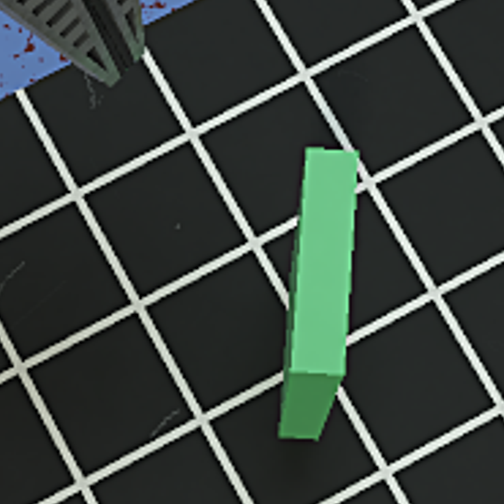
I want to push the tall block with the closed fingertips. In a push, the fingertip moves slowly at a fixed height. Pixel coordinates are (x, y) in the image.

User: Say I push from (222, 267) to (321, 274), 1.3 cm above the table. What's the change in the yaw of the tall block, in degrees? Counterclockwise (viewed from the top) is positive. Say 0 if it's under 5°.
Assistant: -24
